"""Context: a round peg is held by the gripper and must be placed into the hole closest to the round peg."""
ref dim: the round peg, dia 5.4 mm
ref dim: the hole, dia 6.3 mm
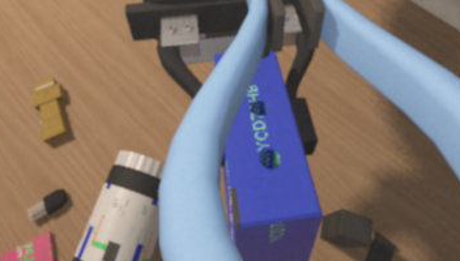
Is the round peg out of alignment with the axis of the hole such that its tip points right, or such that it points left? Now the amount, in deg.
Unclear from this view: somewhere between 29 degrees left and 6 degrees right. A closer look or another angle would help.
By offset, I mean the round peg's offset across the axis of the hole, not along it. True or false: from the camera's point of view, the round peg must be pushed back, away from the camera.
False
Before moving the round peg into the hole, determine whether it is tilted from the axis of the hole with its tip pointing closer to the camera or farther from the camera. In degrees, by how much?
Hard to tell from this view: probably between 16 degrees closer and 20 degrees farther. A closer look or another angle would help.
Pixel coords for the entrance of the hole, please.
(259, 107)
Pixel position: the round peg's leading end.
(261, 51)
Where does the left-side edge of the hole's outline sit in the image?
(250, 106)
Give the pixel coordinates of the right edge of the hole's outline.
(268, 108)
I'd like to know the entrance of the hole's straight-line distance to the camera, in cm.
14.7 cm
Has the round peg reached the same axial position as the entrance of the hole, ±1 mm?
No
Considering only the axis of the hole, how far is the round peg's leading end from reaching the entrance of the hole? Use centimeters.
2.86 cm
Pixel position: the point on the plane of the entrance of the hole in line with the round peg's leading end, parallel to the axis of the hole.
(259, 103)
